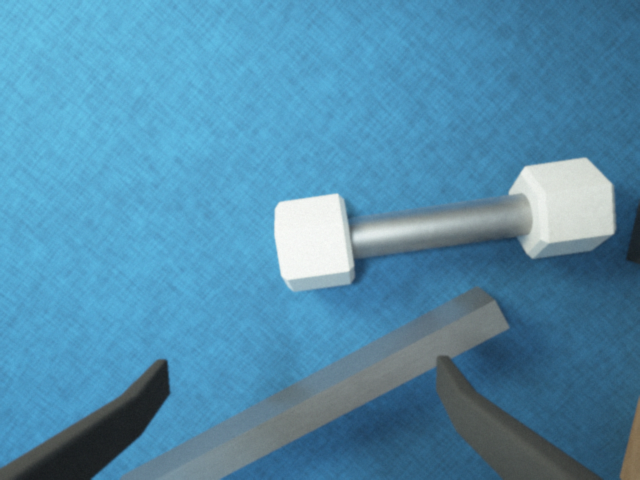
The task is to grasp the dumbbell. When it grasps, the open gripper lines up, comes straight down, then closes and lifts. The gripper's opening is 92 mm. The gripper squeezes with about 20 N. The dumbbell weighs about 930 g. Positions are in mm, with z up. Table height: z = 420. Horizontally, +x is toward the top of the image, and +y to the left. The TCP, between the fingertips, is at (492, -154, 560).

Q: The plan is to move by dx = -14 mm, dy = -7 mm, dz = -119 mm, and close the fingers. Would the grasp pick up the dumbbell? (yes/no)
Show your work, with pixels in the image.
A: Open fingertips: (246, 311) and (401, 309)
Their height above the table: 22 mm
Way in: clear.
Between the pads: nothing. They close 5 mm to the side of it.
Answer: no
